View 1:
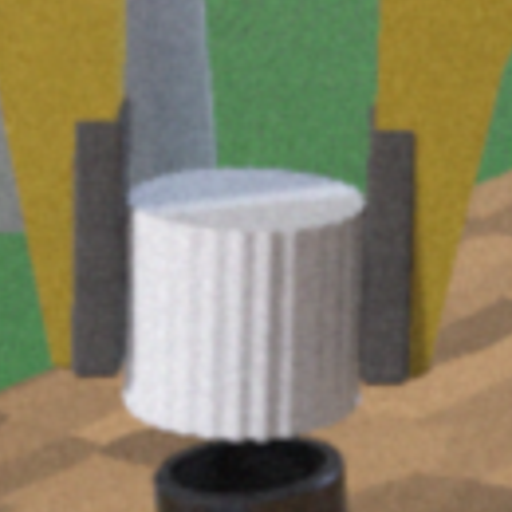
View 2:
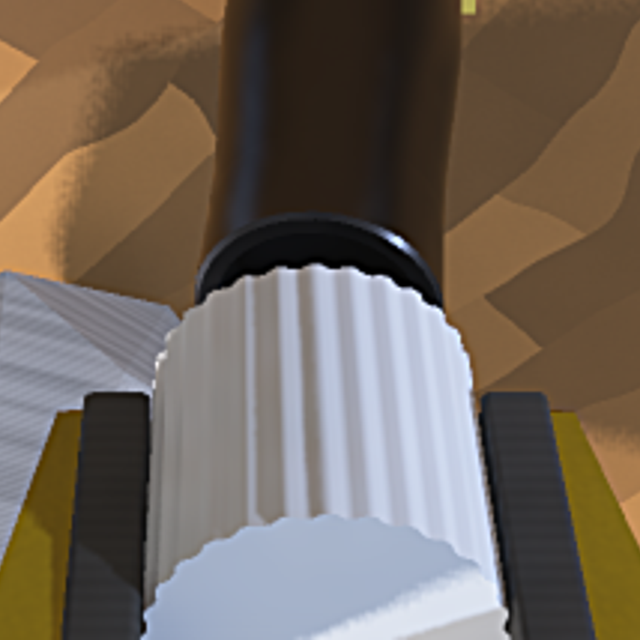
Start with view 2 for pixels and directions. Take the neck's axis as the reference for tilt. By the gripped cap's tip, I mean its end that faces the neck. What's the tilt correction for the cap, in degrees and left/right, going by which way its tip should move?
6° right
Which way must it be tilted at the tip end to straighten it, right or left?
right
